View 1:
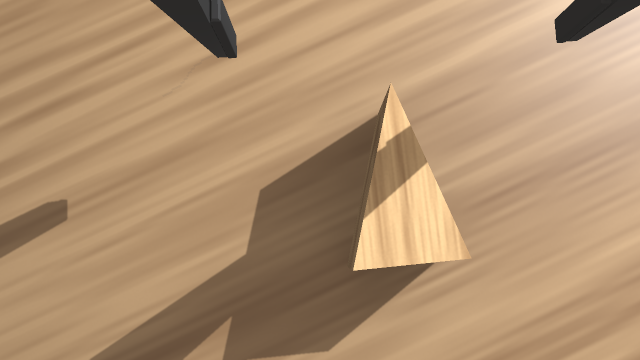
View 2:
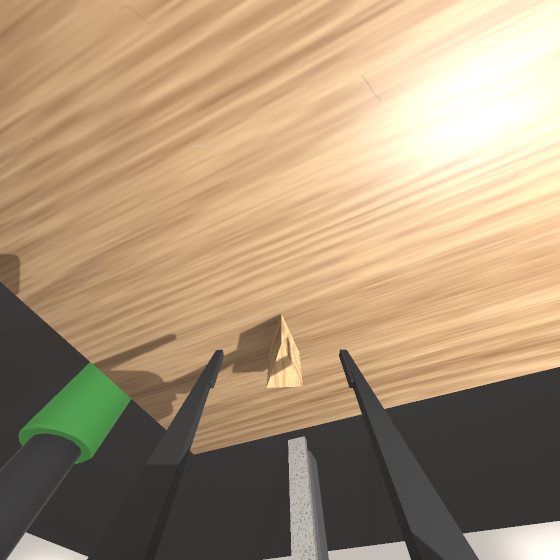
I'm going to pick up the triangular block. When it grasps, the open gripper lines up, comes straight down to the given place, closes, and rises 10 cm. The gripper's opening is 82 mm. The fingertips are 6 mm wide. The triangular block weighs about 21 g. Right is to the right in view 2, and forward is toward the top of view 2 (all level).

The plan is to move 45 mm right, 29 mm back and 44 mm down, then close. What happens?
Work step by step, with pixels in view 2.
Open fingertips: [285, 341] and [371, 340]
Their height above the table: 13 mm
Way in: a finger hits the triangular block at [283, 366].
Answer: A finger hits the triangular block on the way in.

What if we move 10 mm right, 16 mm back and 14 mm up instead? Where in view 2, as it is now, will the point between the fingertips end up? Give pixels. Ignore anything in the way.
[296, 385]

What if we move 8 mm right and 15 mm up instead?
[293, 369]
